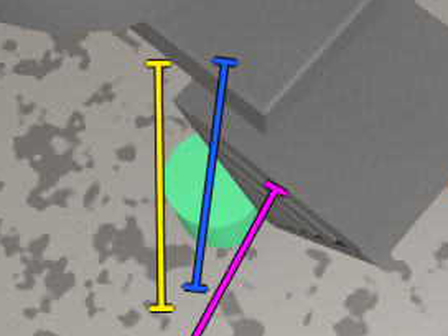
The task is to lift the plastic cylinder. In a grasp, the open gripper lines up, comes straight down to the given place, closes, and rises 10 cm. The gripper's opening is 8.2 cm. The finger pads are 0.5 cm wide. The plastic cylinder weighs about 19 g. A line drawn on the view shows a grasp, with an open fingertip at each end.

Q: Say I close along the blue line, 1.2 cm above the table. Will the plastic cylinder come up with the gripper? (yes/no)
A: yes
